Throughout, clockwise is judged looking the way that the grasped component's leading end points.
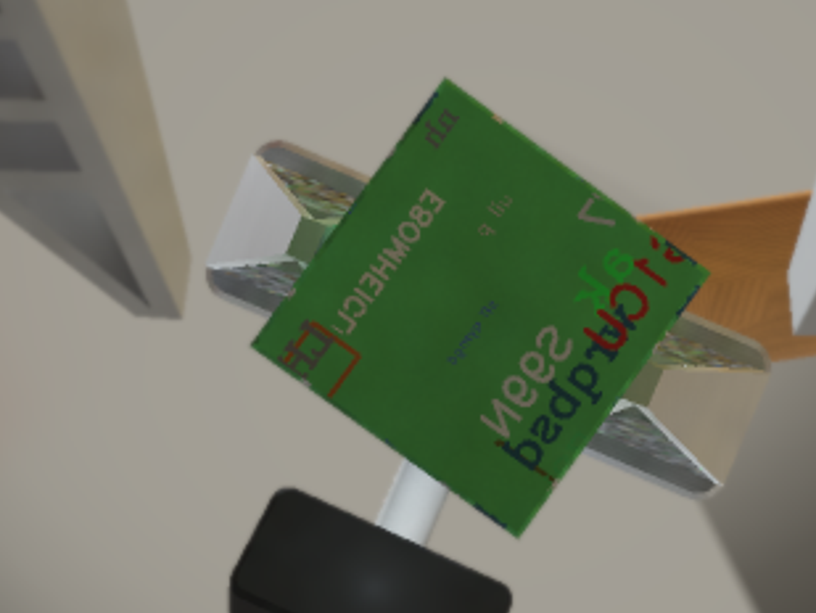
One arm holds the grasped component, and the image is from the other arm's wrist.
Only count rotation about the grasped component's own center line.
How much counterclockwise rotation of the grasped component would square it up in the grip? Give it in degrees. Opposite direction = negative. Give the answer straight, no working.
-13
